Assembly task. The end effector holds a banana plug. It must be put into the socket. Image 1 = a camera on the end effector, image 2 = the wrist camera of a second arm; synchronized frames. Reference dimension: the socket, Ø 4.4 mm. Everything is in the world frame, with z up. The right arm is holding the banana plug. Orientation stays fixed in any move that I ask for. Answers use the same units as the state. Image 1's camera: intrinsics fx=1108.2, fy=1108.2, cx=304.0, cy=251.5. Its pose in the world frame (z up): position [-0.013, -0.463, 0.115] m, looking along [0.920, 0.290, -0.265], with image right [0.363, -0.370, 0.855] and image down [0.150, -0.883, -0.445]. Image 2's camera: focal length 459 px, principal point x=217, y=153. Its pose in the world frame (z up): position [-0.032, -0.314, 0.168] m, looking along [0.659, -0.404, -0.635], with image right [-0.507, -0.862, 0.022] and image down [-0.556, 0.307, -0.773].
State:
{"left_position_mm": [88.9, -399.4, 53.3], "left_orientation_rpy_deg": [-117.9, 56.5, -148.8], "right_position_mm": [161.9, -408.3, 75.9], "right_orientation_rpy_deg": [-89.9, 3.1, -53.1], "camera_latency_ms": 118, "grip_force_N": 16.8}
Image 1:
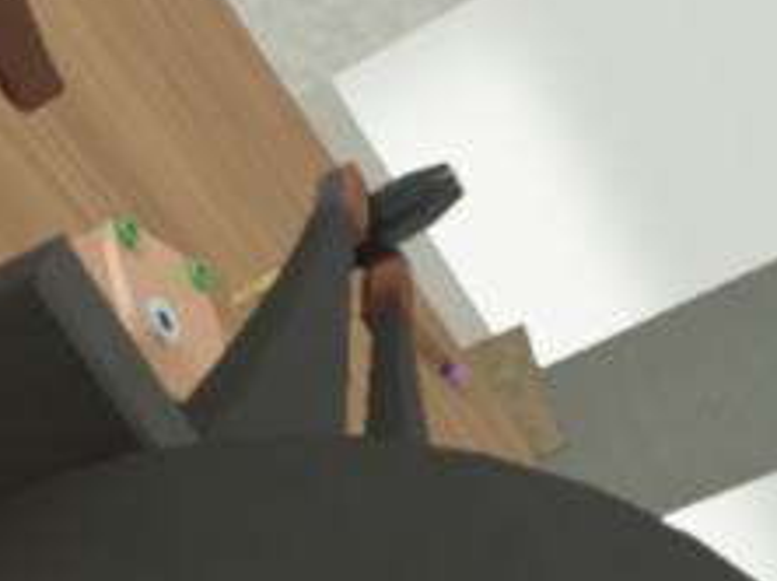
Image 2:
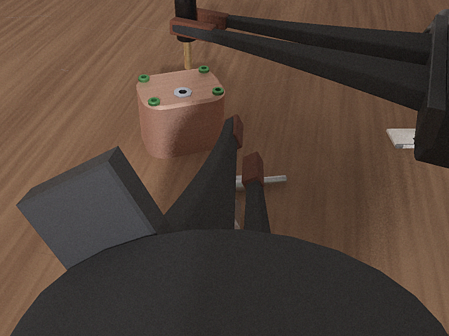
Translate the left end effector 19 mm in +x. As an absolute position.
[107.9, -399.4, 53.3]
